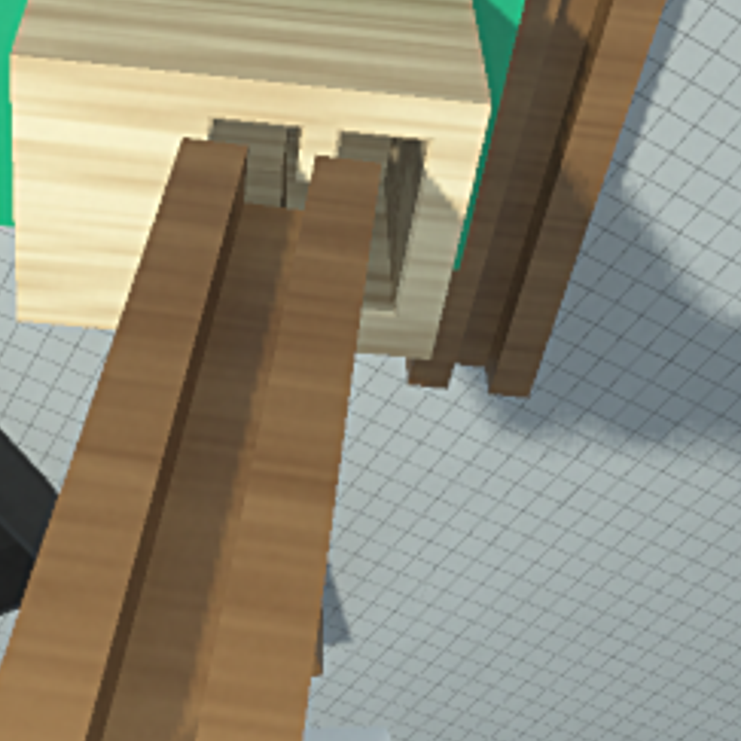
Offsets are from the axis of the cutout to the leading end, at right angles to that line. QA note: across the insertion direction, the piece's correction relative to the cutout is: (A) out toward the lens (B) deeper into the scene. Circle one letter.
B
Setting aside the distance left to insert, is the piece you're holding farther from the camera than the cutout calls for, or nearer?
Nearer
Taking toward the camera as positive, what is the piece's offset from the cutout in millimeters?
6 mm
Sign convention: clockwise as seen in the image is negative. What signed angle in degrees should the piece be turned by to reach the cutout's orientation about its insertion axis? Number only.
-2
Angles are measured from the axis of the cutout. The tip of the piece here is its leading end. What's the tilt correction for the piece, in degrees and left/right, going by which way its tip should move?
6° left
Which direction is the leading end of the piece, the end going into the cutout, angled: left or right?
right
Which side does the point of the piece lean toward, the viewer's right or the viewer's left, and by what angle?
The viewer's right, 6°
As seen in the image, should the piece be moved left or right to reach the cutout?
Right
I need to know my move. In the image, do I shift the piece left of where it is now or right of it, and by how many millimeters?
Right of it, 6 mm
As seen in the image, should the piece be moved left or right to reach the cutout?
Right
